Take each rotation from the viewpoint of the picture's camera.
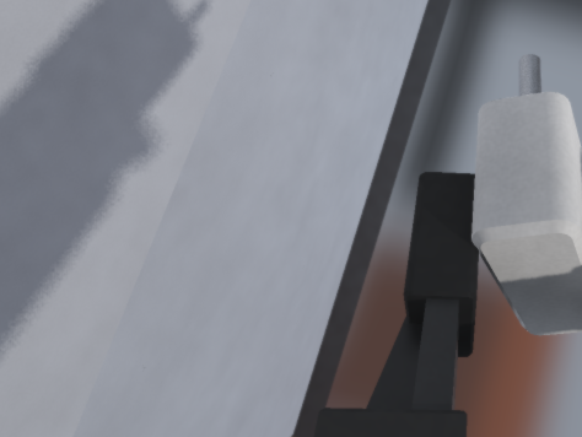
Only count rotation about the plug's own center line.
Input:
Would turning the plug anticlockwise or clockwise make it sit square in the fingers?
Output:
Clockwise
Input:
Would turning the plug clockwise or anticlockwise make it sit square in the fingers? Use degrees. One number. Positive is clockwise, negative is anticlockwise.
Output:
18
